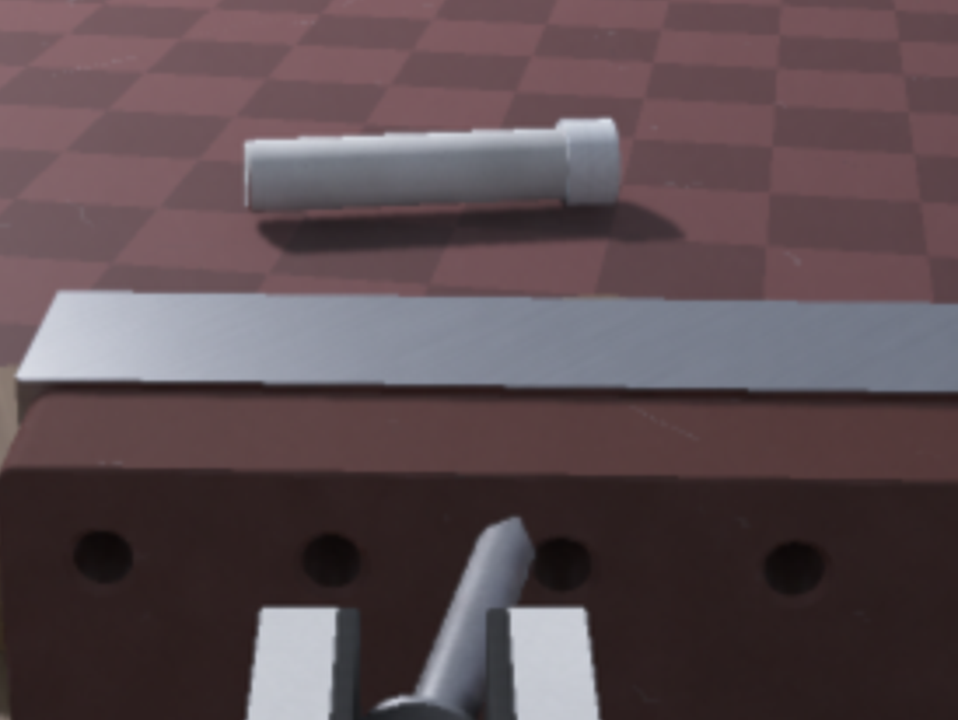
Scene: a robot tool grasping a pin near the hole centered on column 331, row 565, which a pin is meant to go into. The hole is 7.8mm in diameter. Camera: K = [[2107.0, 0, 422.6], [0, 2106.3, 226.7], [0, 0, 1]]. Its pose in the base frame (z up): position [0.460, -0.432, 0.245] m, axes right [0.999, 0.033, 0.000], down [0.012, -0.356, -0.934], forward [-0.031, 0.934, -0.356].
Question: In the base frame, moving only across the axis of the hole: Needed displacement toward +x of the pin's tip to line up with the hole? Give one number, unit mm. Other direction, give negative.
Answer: -22.7
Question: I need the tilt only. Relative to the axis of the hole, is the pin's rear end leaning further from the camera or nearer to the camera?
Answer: Nearer
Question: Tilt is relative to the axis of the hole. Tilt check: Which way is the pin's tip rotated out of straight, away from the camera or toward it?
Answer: The tip is rotated 7° away from the camera.
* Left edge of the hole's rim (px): (301, 563)
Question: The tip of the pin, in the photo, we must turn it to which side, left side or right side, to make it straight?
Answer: left
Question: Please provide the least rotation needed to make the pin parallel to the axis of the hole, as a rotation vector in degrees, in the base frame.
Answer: [7, 0, 8]
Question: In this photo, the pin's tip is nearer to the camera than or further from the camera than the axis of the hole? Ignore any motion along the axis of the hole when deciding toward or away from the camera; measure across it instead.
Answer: Nearer
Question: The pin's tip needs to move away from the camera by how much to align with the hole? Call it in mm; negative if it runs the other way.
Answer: 30.8
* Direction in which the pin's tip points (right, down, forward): [0.18, -0.23, 0.96]
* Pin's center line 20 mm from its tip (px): (487, 596)
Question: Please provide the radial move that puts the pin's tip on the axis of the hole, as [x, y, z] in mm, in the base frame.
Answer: [-22.7, 0.0, -29.4]
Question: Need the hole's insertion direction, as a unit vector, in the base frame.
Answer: [0.00, 1.00, 0.00]
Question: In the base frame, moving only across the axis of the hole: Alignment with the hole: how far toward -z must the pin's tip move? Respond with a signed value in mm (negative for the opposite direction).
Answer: 29.4
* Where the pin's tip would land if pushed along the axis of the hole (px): (513, 358)
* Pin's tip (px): (516, 520)
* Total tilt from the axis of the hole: 11°
